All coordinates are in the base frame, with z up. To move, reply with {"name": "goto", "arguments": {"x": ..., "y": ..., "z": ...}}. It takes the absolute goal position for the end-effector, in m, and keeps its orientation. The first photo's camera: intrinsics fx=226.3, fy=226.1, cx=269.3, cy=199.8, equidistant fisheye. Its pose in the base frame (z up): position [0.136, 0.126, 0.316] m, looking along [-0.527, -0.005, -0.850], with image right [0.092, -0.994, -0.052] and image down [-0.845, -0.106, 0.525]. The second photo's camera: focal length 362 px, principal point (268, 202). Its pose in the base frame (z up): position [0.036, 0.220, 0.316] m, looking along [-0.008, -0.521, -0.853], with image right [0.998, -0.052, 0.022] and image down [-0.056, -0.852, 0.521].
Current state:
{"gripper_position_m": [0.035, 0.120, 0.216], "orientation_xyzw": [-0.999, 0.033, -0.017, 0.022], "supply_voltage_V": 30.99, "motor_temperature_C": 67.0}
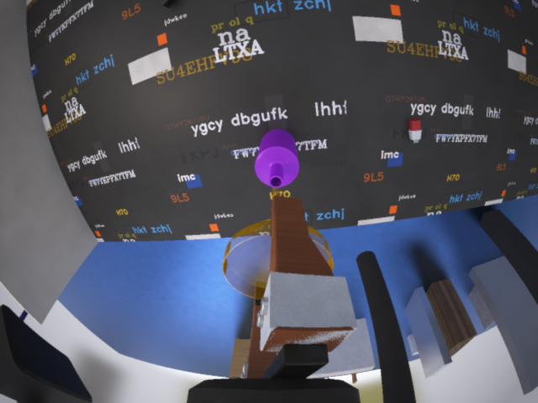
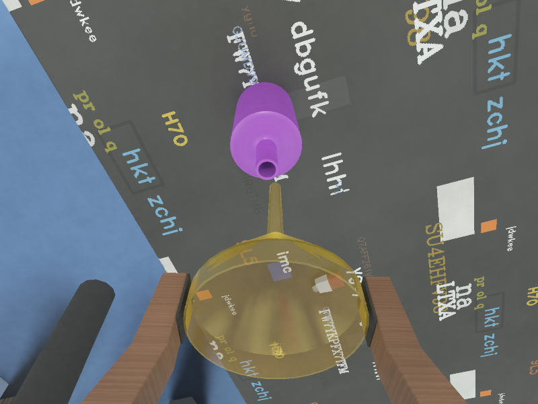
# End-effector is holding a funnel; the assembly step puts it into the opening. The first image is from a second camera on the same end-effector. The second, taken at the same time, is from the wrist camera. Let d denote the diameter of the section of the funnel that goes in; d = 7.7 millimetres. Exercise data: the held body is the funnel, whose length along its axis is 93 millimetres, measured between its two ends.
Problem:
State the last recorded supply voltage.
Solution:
30.99 V
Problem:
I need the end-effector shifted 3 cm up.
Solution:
{"name": "goto", "arguments": {"x": 0.035, "y": 0.120, "z": 0.246}}
